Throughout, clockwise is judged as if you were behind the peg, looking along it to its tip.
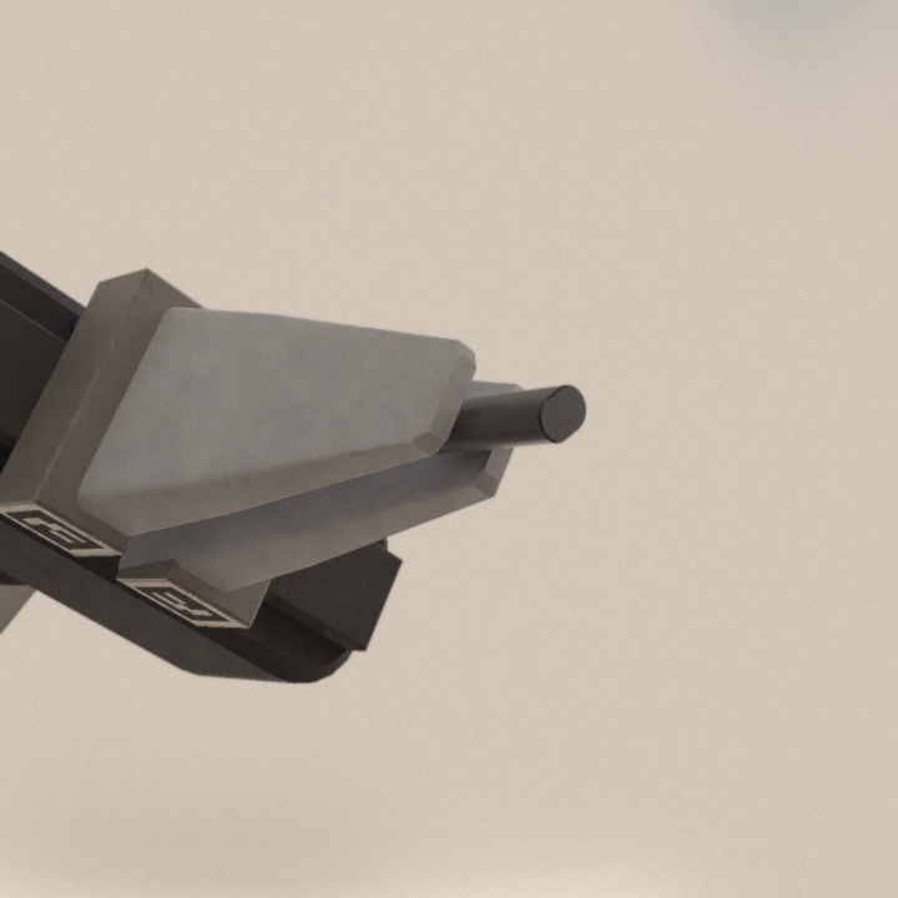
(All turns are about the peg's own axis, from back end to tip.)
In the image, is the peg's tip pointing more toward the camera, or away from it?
Toward

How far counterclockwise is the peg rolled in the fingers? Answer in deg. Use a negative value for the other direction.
+27.7

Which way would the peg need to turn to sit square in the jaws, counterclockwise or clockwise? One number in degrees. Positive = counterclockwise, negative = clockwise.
-27.7
